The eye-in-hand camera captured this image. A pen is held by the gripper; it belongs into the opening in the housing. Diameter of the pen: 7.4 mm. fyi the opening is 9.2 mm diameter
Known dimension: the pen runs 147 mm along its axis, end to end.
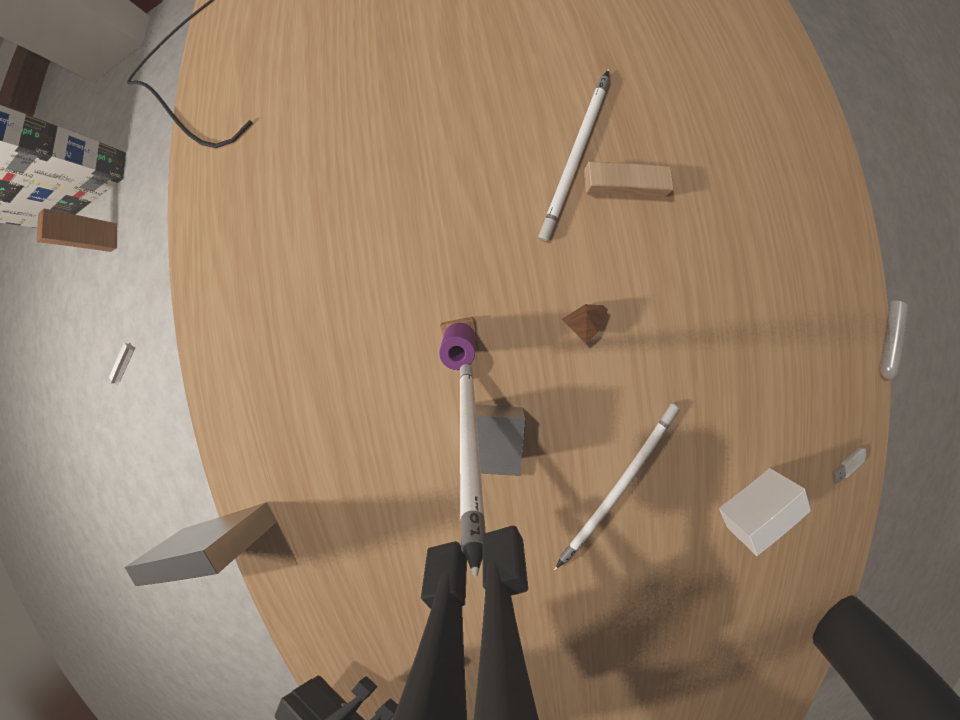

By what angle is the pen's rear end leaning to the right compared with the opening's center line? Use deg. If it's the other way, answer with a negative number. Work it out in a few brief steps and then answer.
Leading end at (466, 369)
50 mm back along its center line: (467, 409)
If it were straight, that would be at (462, 411)
The difference has a component of 5.4 px to the right
At about 2.15 px/mm, that's 5.4 / 2.15 = 2.5 mm
Its rear end leans asin(2.5 / 50) = 3° that way, so its leading end points to the left
Final answer: 3
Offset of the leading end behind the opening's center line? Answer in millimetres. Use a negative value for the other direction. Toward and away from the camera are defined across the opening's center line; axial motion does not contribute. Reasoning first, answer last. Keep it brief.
Leading end at (466, 369), opening at (457, 353)
Gap along the axis ≈ 0.3 mm
Pushed straight in, it lands at (466, 369)
Its miss has a component of 14.0 px away from the viewer
Scale that way ≈ 1.62 px/mm
Offset = 14.0 / 1.62 = 8.6 mm
Final answer: 8.6
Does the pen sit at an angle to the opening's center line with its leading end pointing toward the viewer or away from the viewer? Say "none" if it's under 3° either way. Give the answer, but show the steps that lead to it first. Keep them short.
Leading end at (466, 369)
50 mm back along its center line: (467, 409)
If it were straight, that would be at (462, 411)
The difference has a component of 1.9 px toward the viewer
At about 1.89 px/mm, that's 1.9 / 1.89 = 1.0 mm
Its rear end leans asin(1.0 / 50) = 1° that way, so its leading end points away from the viewer
Final answer: none
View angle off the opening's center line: 21°
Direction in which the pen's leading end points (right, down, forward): [-0.05, -0.35, 0.93]
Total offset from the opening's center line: 10.8 mm
